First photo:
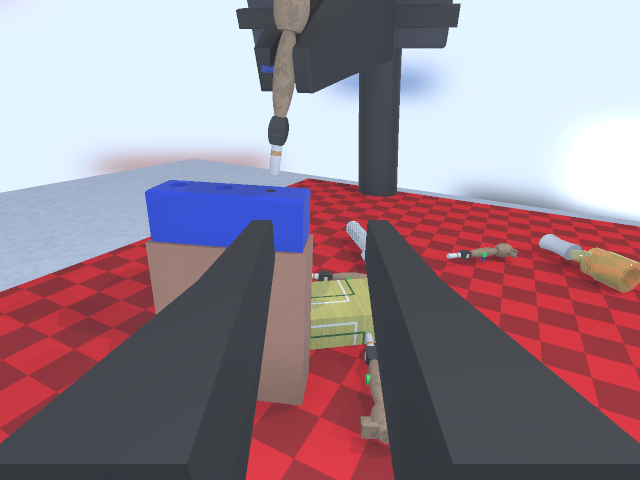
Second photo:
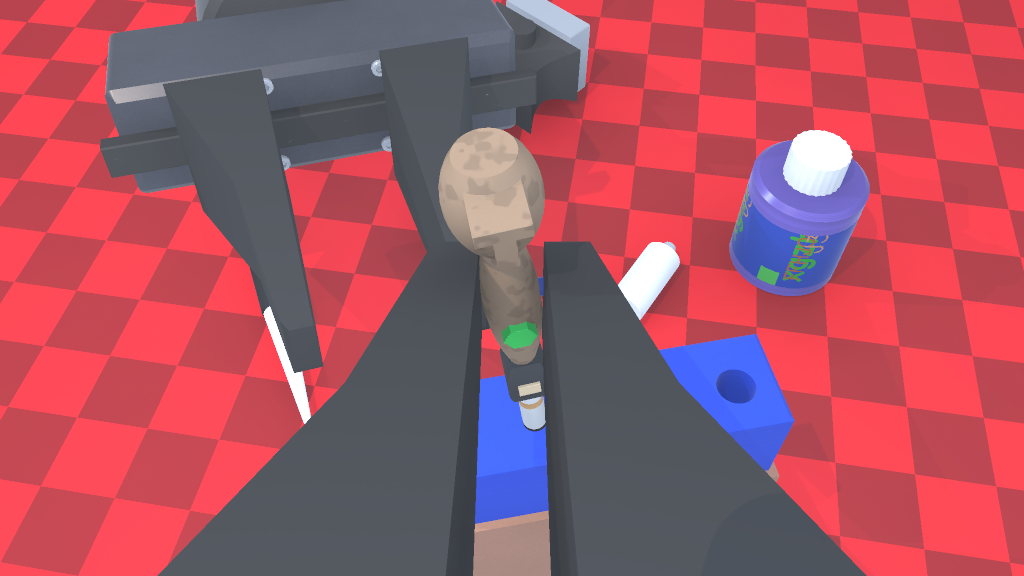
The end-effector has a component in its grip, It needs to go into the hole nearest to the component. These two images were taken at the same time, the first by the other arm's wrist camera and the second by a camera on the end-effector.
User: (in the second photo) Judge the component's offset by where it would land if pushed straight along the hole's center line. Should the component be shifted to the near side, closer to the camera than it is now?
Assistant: No
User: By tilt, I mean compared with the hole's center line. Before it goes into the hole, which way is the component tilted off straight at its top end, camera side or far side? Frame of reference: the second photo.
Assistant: Camera side
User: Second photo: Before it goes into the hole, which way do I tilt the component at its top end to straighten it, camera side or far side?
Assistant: Far side
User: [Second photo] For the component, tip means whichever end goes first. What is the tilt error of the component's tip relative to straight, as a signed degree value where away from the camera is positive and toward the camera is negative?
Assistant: +2°
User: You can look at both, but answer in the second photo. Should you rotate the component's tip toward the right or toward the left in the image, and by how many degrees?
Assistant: Toward the left, 6°
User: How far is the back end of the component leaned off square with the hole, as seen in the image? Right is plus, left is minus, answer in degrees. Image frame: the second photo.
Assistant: -6°
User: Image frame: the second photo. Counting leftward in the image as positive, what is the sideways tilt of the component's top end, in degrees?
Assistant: 6°
